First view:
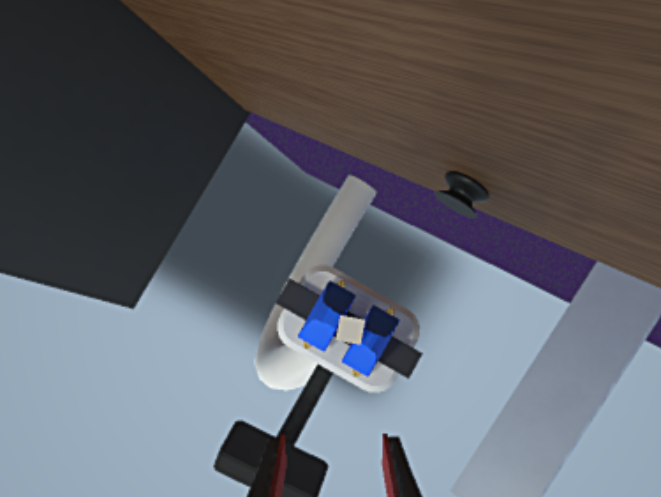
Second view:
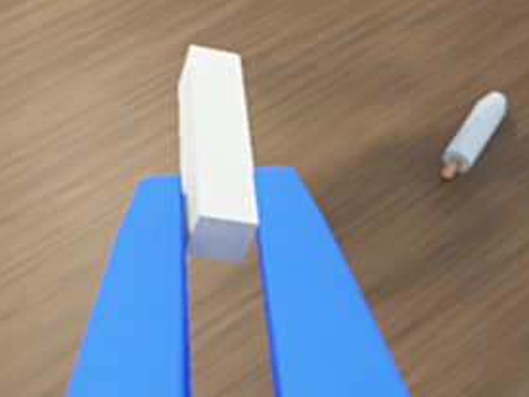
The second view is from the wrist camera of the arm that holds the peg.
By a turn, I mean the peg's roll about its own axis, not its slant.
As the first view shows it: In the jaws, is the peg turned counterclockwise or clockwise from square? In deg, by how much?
counterclockwise, 19°

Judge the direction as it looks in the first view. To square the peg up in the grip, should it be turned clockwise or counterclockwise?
clockwise

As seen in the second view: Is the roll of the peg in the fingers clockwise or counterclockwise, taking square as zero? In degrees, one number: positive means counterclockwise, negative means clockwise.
-19
